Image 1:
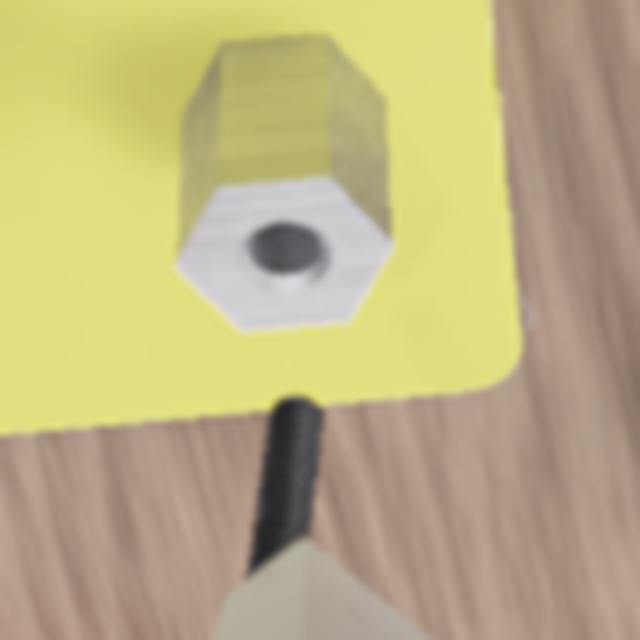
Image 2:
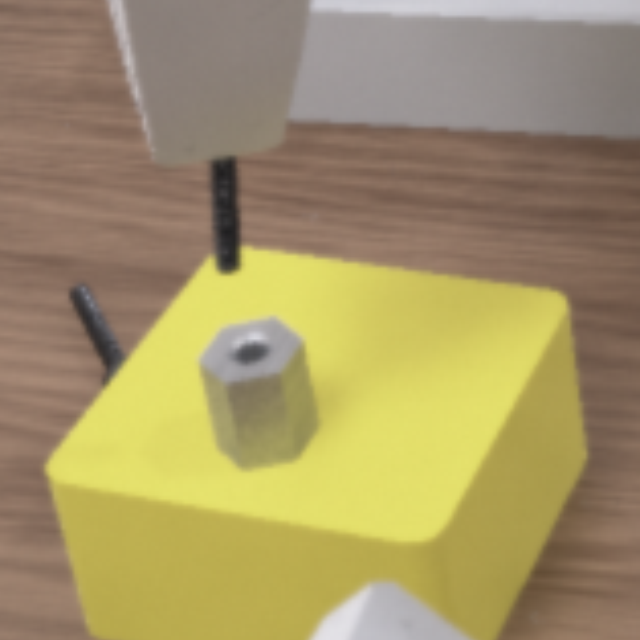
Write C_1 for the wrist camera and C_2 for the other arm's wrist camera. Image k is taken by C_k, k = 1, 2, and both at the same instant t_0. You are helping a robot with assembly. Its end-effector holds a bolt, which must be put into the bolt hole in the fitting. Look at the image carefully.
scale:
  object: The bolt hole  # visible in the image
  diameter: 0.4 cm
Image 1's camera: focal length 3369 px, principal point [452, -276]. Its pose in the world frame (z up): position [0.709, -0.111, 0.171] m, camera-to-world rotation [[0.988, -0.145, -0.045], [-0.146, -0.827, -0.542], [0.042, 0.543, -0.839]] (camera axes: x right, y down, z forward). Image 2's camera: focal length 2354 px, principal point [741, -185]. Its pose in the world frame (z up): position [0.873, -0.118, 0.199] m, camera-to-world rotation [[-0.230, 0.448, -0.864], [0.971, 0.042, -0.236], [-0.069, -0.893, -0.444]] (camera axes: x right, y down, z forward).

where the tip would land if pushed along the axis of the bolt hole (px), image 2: [245, 352]
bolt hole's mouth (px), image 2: [250, 348]
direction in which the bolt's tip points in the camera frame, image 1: [0.04, -0.46, 0.88]
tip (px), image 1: [297, 413]
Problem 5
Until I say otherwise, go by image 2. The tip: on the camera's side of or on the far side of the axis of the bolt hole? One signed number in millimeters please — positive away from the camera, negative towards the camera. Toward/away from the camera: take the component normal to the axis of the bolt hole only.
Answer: -0.3
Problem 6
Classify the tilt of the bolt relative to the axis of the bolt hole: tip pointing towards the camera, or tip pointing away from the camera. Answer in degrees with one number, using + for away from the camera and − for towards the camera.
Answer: -0.4
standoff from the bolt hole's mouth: 11.4 mm
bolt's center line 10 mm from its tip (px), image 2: [224, 188]
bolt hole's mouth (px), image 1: [284, 256]
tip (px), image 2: [228, 267]
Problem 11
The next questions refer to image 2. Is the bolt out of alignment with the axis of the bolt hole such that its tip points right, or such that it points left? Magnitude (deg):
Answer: 7.1° left
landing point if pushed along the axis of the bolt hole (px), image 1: [296, 259]
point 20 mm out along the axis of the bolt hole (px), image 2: [220, 198]
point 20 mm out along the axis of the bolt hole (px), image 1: [284, 537]
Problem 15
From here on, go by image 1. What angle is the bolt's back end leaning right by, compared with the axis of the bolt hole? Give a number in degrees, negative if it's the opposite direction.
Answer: -4.9
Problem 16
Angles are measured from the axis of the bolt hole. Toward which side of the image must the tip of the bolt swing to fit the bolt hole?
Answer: Left
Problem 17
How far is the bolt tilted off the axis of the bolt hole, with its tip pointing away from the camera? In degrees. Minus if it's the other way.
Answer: +5.1
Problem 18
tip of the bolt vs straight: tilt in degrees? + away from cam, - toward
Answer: +5.1°
